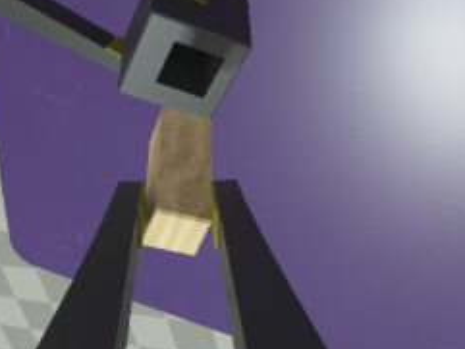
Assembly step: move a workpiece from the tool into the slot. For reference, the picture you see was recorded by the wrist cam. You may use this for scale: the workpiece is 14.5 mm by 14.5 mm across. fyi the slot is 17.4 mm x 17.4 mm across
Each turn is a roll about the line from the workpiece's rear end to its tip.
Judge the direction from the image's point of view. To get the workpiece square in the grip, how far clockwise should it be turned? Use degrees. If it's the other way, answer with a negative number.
-17

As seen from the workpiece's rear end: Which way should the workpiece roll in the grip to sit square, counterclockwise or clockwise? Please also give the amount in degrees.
17° counterclockwise

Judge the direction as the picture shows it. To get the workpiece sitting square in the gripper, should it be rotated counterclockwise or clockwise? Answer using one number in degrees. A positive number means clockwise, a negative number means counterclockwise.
-17
